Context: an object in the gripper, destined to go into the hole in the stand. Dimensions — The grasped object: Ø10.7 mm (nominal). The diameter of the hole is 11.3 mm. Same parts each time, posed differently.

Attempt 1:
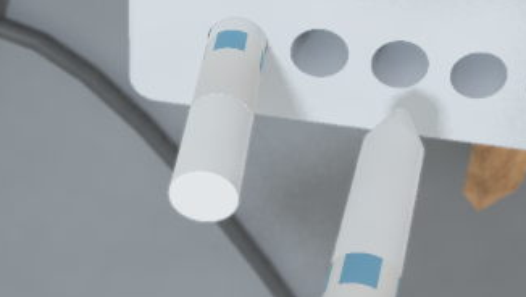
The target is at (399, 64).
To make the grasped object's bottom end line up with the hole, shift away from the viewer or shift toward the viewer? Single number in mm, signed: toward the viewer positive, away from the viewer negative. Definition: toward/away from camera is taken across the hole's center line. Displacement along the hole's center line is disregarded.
0.0
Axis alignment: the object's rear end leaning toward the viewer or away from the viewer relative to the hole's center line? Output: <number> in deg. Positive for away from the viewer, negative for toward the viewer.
+1
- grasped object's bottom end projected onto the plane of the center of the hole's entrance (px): (400, 64)
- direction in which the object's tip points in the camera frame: [0.15, -0.65, 0.74]
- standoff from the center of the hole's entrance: 15.3 mm

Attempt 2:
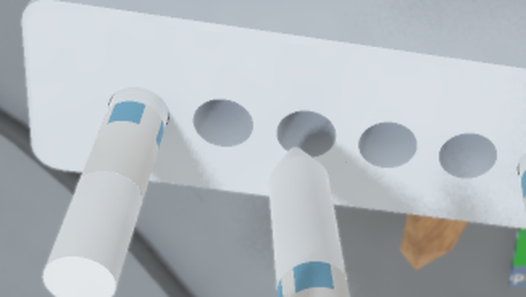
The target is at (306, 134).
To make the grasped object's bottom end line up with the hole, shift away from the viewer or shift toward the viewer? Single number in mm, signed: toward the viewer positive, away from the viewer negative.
+1.5
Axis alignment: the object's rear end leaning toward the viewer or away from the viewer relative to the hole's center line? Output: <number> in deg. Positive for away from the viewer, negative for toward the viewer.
-8
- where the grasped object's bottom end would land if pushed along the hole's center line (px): (296, 139)
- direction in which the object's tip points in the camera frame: [-0.15, -0.52, 0.84]
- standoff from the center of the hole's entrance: 4.1 mm

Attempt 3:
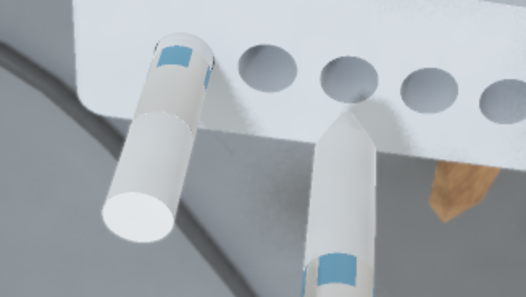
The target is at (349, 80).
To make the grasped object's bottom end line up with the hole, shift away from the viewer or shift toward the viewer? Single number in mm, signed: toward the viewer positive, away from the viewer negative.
0.0
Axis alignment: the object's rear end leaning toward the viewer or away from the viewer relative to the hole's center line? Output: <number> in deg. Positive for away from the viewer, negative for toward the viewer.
0
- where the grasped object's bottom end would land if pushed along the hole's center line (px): (349, 80)
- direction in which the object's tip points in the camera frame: [0.00, -0.64, 0.77]
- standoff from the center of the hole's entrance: 11.3 mm

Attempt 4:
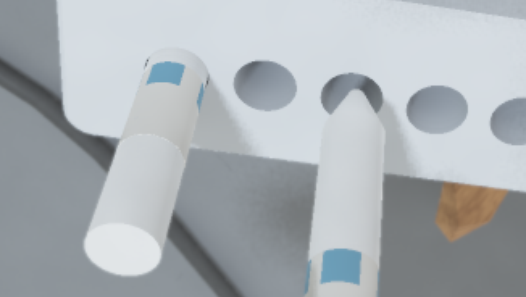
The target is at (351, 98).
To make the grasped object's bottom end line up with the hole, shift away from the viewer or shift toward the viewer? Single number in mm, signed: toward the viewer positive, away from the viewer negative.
-1.5
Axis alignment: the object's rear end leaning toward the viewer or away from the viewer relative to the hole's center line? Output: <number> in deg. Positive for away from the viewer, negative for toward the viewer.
+6
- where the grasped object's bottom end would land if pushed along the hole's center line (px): (356, 91)
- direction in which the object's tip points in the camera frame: [0.03, -0.71, 0.70]
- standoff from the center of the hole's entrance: 0.9 mm

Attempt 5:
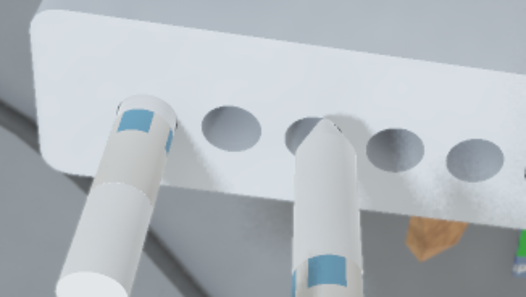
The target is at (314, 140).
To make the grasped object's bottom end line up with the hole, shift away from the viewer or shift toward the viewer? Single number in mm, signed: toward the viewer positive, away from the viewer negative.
-6.4
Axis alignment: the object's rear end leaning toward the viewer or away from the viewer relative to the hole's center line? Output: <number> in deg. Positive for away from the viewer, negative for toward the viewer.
-2
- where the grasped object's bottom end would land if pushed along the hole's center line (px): (326, 114)
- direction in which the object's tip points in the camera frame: [-0.06, -0.62, 0.79]
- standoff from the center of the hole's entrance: 2.9 mm

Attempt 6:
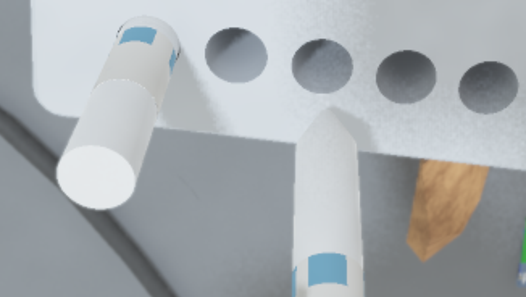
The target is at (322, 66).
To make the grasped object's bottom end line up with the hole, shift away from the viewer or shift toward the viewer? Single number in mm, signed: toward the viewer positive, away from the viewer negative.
+7.0
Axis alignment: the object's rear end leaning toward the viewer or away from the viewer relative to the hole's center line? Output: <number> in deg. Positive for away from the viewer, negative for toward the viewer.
+9
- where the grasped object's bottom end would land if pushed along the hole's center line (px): (326, 100)
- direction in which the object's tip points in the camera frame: [-0.06, -0.65, 0.76]
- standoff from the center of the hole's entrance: 5.4 mm
